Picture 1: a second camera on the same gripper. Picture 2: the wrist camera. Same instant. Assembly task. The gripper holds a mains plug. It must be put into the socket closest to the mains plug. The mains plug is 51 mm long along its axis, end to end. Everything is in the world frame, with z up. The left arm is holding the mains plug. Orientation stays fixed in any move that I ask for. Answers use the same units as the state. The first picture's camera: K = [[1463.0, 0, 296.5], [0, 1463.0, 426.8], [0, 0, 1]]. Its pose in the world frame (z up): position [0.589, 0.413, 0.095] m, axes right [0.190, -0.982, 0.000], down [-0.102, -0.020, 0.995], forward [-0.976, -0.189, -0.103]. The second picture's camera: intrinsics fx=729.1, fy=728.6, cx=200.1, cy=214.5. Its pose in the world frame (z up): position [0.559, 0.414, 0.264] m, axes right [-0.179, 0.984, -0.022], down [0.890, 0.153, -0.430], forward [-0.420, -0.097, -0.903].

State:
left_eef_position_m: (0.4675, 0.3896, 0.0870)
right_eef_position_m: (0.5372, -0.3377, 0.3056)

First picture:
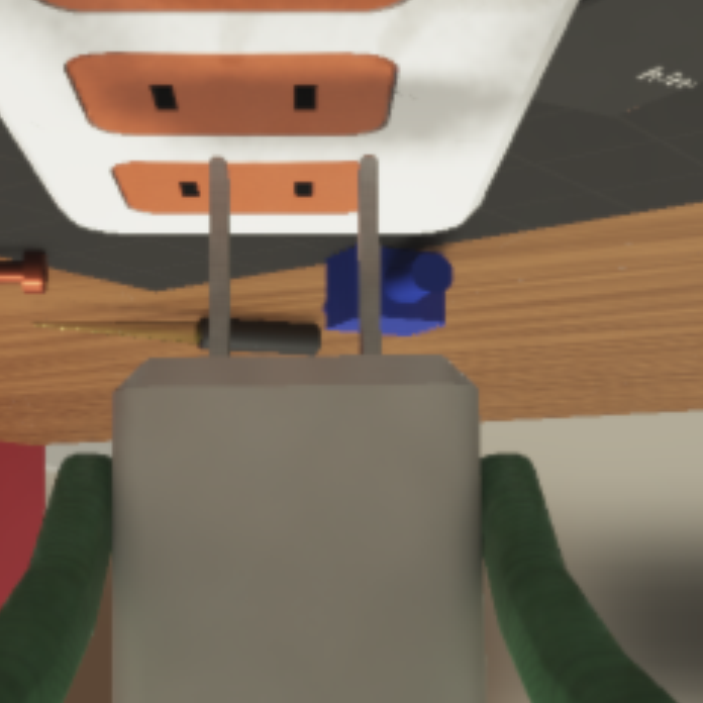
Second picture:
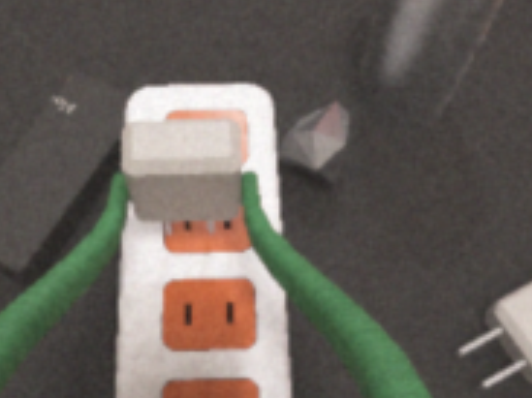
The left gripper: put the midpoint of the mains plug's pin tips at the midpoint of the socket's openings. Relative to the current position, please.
(-0.0060, 0.0042, -0.0077)
